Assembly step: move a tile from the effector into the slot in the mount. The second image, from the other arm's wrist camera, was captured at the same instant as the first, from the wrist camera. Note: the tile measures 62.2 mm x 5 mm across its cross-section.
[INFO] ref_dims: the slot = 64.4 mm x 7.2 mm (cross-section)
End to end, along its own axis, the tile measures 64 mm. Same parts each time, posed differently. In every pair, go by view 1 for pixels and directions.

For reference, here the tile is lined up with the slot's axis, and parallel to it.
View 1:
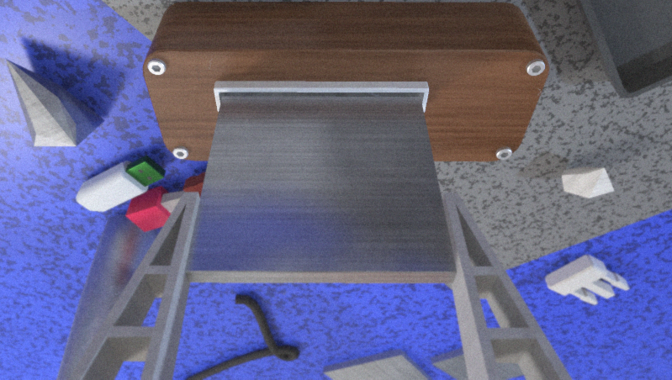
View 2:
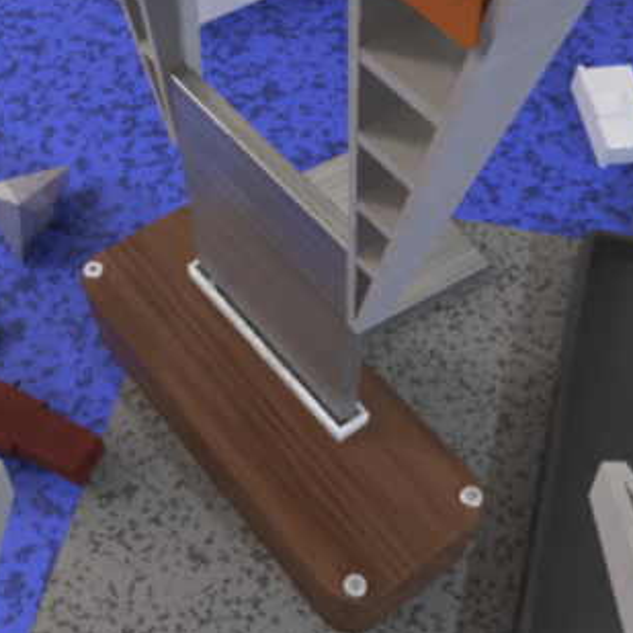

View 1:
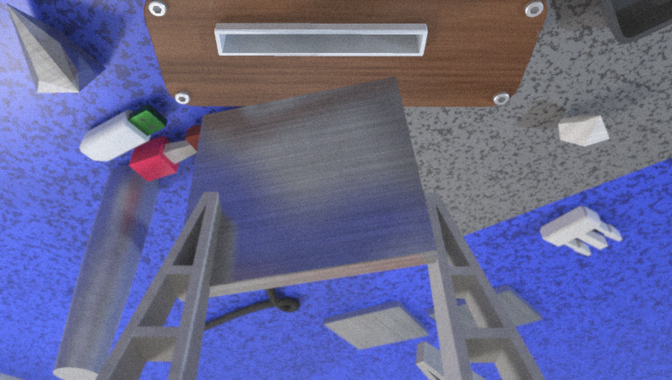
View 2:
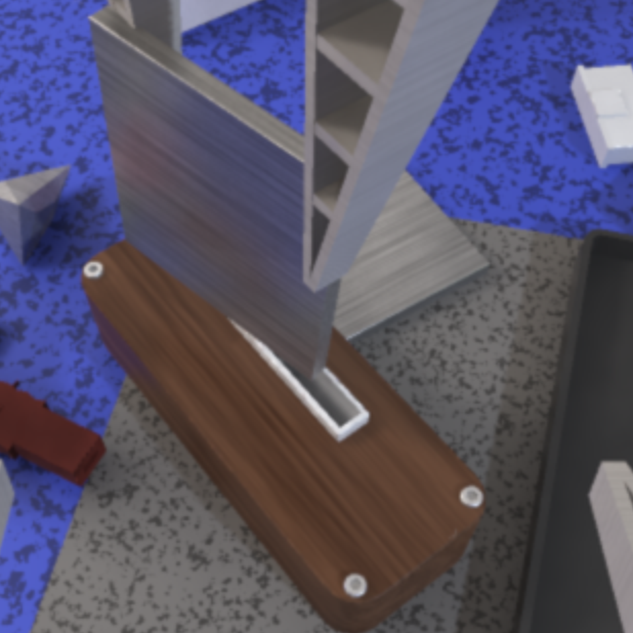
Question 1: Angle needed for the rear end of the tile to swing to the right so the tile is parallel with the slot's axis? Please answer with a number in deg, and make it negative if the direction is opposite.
-2
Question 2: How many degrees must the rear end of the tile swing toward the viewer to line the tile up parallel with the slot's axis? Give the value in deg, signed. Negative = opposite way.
-3
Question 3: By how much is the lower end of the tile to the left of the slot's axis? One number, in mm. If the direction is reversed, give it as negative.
6.6
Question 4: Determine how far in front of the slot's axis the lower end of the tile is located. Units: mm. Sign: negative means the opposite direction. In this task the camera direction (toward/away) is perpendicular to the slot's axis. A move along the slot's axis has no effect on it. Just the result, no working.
-10.6
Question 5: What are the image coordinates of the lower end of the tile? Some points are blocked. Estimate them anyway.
(299, 101)
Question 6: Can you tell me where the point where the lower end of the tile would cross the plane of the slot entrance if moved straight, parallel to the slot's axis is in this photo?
(300, 69)

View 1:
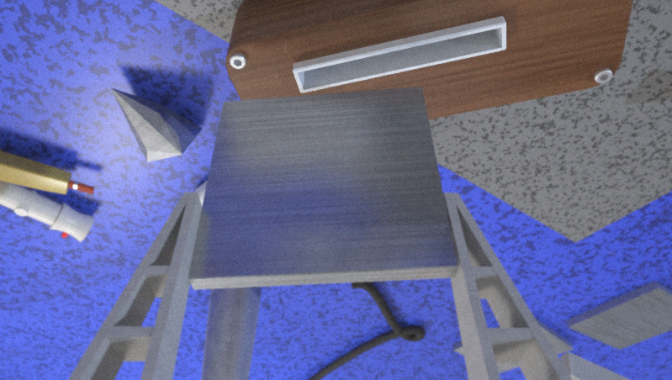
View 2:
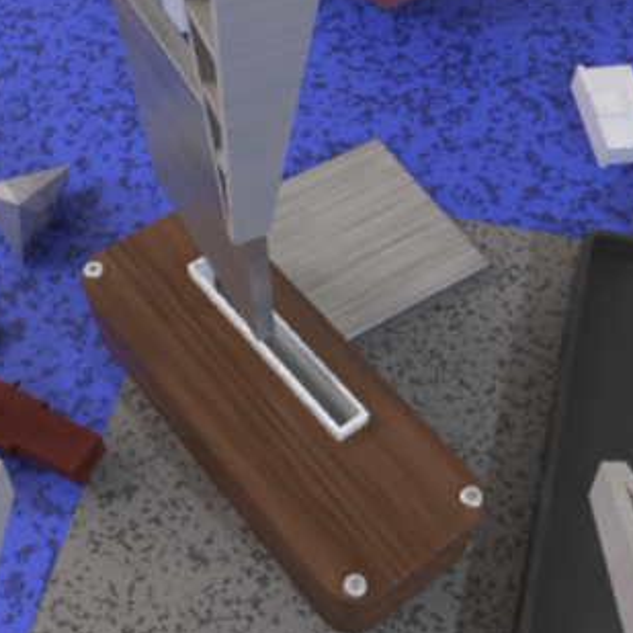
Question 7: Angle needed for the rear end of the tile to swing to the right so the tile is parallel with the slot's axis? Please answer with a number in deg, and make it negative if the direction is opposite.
0
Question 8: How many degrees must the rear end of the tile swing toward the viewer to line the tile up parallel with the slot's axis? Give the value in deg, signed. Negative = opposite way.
1
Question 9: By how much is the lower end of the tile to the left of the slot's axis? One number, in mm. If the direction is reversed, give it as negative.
24.8
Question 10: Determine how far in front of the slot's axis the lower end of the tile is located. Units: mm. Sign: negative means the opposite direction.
-4.5
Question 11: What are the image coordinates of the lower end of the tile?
(322, 99)
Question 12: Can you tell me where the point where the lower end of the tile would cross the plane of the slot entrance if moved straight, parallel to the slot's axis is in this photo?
(322, 79)

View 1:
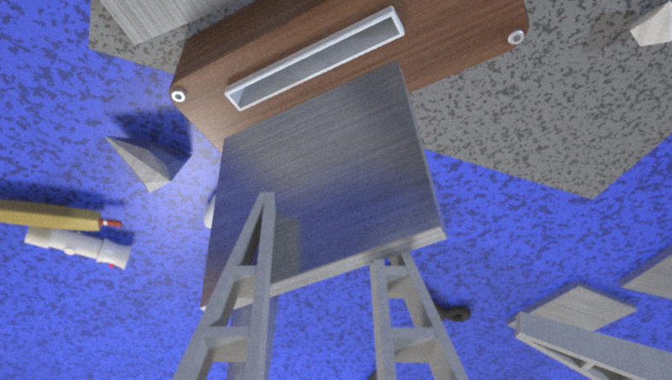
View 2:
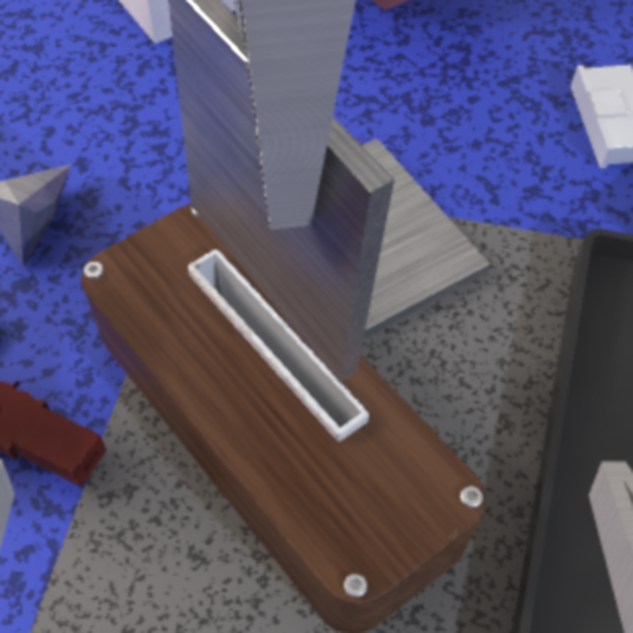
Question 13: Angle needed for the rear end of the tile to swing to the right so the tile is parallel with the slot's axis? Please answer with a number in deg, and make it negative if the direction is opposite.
-2
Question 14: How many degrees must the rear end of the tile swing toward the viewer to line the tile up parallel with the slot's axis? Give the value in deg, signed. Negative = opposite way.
-2
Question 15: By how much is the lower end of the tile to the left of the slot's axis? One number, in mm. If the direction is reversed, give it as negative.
-0.2
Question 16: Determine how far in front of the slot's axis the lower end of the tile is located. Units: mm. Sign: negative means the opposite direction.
-0.3
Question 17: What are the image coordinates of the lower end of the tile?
(309, 106)
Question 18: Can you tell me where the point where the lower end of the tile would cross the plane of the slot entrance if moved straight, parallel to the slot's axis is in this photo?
(310, 66)

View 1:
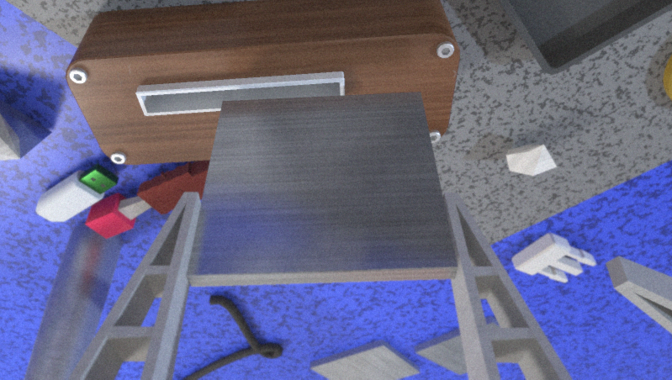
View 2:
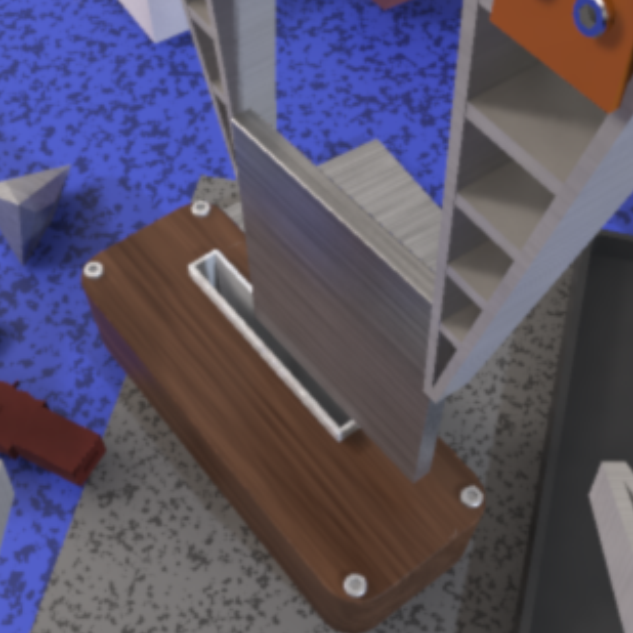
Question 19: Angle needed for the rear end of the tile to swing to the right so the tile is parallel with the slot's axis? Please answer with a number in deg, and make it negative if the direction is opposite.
2
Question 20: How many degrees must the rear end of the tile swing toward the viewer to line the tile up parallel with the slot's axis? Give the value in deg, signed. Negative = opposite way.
0
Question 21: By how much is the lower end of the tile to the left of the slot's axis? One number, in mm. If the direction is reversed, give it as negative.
-25.5
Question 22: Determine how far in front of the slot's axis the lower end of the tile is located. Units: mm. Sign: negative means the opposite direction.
4.0
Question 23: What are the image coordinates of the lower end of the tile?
(321, 102)
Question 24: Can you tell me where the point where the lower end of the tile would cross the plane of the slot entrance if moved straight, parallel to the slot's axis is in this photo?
(320, 91)

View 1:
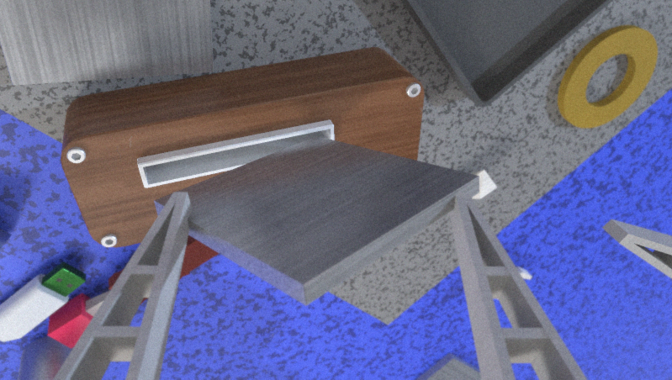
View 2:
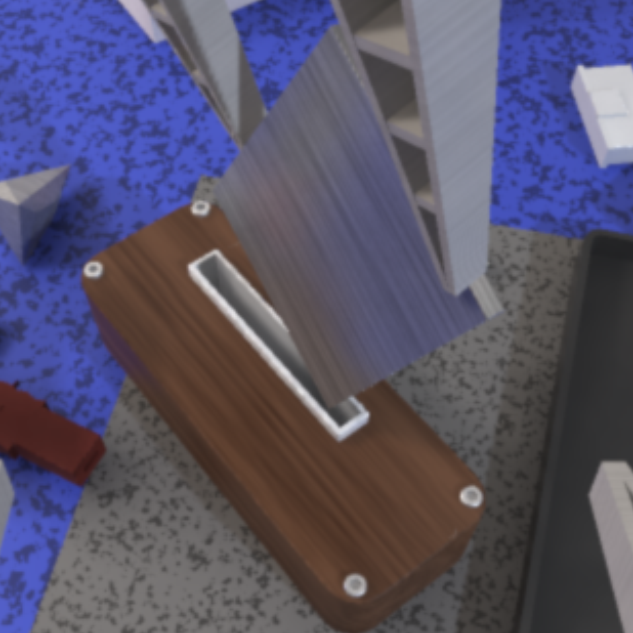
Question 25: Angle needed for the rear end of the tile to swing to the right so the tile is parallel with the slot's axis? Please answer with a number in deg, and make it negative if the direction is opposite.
-27
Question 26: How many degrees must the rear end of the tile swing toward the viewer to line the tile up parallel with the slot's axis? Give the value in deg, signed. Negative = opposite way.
-9
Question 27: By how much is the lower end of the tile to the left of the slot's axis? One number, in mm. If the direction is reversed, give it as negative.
0.9
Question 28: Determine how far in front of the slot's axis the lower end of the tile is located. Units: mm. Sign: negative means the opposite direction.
3.1
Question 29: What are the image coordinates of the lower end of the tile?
(245, 171)
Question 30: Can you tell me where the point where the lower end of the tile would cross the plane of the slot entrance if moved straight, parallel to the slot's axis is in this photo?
(237, 149)
